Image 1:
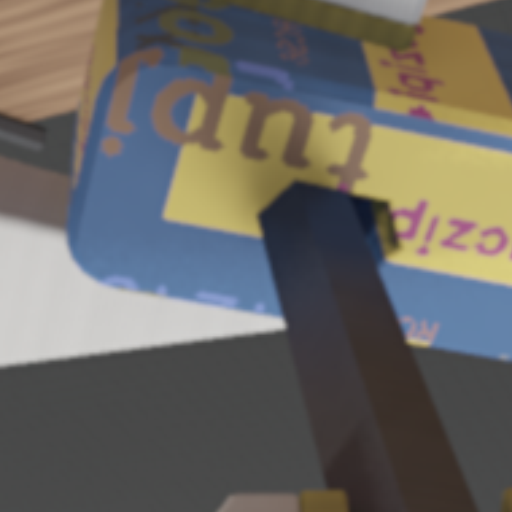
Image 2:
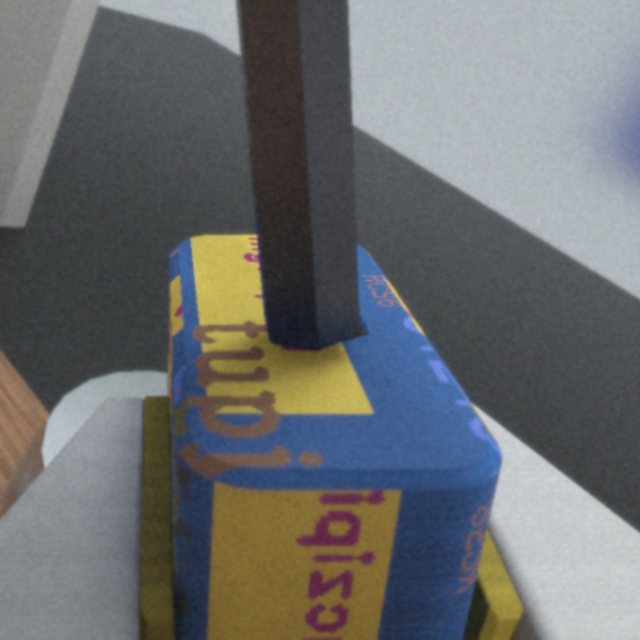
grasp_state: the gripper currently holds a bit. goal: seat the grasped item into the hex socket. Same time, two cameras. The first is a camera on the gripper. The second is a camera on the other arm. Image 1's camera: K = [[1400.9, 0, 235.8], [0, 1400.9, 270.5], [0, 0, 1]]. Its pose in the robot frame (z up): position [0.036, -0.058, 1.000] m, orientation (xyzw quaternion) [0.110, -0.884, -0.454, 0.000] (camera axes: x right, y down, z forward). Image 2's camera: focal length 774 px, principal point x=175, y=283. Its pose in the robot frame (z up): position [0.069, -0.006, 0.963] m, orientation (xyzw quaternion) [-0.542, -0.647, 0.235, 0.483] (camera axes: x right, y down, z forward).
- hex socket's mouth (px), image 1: x=346, y=237
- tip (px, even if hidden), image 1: x=306, y=223
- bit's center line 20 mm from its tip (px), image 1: x=355, y=372
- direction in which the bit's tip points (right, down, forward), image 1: [-0.09, -0.45, 0.89]
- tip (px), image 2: x=310, y=330
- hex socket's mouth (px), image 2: x=315, y=320
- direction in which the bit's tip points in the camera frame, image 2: [0.13, 0.91, 0.40]
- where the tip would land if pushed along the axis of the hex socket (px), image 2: x=309, y=341
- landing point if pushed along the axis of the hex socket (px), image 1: x=304, y=216

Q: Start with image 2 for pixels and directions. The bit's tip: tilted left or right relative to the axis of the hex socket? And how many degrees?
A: 8° right

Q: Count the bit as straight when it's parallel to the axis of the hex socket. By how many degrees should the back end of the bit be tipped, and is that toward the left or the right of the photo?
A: 8°, toward the right.

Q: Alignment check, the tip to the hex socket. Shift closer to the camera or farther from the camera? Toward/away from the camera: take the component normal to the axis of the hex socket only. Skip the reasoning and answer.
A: farther

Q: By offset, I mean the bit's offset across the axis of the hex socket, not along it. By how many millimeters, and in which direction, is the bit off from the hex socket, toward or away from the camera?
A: 4 mm toward the camera
